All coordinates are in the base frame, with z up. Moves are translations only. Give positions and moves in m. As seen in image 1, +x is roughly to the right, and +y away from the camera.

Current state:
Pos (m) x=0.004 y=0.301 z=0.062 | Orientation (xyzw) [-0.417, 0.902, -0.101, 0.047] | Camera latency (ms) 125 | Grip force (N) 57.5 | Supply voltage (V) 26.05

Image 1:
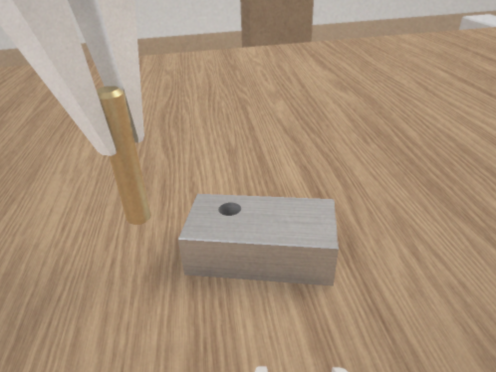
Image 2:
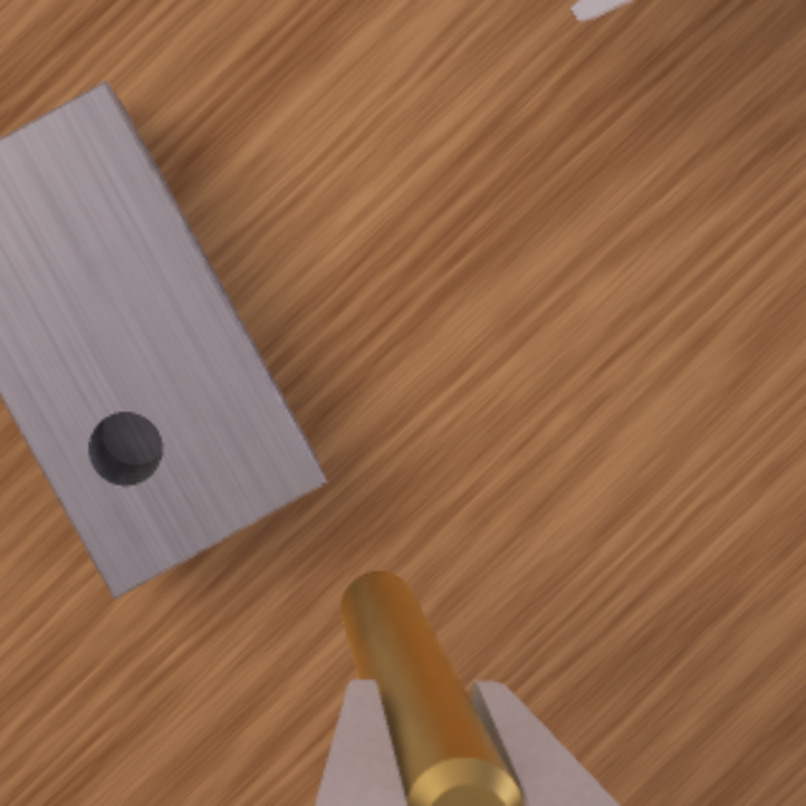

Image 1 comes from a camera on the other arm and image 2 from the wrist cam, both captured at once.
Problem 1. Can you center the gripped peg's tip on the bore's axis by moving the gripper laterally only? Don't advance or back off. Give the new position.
x=0.041 y=0.315 z=0.062

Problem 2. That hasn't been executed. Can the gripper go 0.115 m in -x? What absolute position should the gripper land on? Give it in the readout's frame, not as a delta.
x=-0.111 y=0.301 z=0.062
